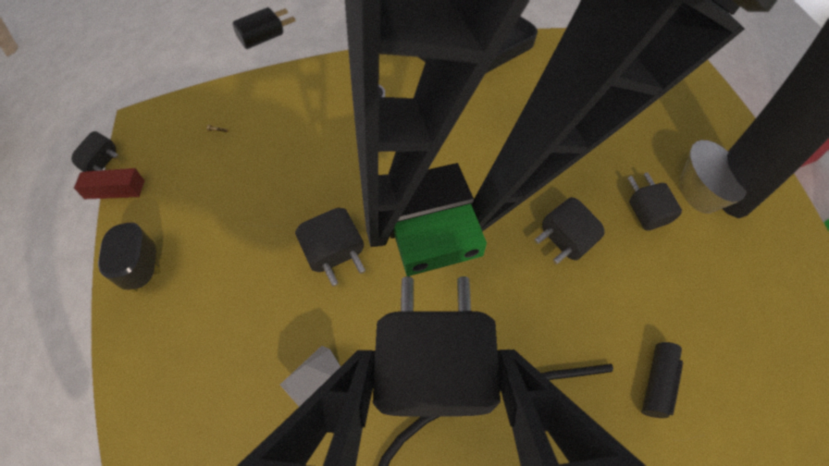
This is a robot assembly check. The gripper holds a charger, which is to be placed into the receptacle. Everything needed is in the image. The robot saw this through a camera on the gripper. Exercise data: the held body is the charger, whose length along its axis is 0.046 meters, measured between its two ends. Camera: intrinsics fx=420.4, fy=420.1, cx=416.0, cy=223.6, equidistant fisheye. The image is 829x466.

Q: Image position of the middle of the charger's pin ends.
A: (435, 278)
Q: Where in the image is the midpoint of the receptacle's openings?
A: (446, 260)
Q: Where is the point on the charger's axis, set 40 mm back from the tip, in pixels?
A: (436, 393)
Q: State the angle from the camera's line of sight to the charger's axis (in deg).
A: 63 degrees
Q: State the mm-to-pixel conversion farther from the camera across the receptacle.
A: 1.2
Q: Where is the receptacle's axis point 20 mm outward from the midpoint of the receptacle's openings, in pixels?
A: (464, 311)
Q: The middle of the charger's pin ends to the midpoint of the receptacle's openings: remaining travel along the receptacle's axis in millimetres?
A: 5.6 mm
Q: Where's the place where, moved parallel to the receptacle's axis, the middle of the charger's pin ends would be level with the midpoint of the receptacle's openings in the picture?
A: (430, 264)
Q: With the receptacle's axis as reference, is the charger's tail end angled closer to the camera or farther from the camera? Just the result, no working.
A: Closer
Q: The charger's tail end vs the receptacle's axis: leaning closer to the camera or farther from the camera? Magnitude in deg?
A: Closer, 7 degrees
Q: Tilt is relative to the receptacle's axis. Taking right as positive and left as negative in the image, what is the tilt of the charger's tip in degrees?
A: 16°
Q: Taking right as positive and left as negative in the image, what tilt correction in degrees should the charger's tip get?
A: -16°
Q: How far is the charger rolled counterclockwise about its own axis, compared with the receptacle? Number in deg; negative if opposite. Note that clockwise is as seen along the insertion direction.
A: 0
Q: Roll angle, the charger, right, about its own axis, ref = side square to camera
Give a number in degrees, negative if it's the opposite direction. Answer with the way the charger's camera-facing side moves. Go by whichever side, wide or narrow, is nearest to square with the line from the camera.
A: 1
